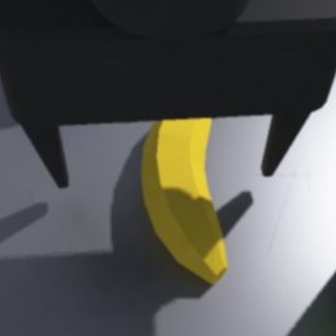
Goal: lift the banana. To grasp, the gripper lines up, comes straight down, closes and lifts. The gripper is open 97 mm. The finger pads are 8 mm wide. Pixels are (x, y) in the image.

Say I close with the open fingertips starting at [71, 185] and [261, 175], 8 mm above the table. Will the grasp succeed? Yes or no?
Yes
